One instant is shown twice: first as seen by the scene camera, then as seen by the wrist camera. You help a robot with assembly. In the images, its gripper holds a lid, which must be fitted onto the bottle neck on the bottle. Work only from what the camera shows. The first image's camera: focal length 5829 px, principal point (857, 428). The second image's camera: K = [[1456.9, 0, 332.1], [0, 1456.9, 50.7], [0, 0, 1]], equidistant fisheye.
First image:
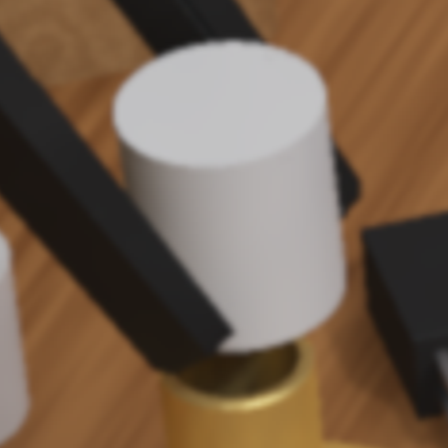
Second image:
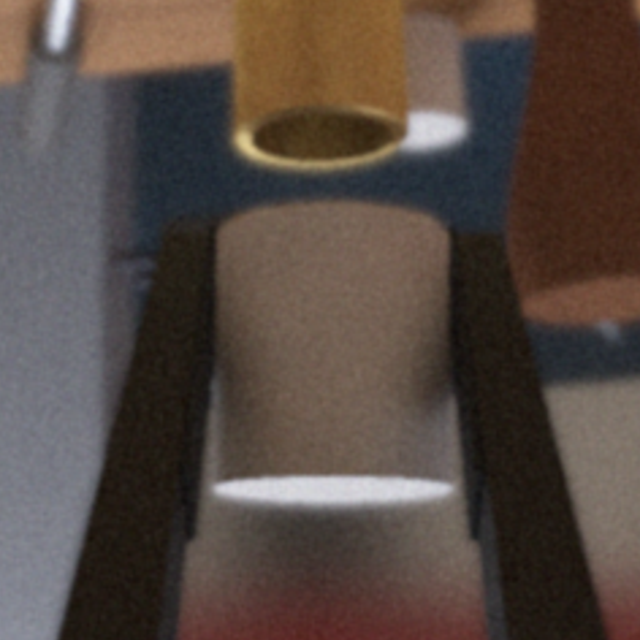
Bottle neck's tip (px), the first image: (235, 359)
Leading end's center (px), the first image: (243, 289)
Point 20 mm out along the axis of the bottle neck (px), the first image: (216, 173)
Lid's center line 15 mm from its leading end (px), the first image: (225, 151)
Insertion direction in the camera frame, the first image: [0.02, 0.80, 0.60]
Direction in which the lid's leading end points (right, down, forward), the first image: [0.03, 0.78, 0.63]
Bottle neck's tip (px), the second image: (322, 139)
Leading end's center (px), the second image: (332, 235)
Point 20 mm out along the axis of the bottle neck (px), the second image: (331, 388)
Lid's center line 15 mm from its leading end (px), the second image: (332, 424)
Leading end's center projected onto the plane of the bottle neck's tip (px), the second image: (329, 144)
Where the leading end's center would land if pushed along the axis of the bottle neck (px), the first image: (250, 359)
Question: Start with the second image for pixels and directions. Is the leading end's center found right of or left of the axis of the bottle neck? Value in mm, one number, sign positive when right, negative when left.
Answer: 0.5
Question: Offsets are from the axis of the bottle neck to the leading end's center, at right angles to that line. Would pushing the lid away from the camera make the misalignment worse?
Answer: Yes
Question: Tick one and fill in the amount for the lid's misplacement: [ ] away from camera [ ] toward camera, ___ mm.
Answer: Away from camera, 1.1 mm
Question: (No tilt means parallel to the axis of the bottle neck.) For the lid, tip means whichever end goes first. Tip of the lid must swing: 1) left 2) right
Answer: 1
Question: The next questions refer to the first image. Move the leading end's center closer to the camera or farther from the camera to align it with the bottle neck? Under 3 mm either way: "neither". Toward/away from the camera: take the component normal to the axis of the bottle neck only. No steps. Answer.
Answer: neither
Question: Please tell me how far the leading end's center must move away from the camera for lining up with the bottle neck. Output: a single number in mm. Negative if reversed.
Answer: 0.2
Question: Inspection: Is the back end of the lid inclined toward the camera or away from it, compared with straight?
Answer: The back end is inclined 2° toward the camera.
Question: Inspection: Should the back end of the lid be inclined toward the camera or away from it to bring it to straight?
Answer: The back end should be inclined 2° away from the camera.
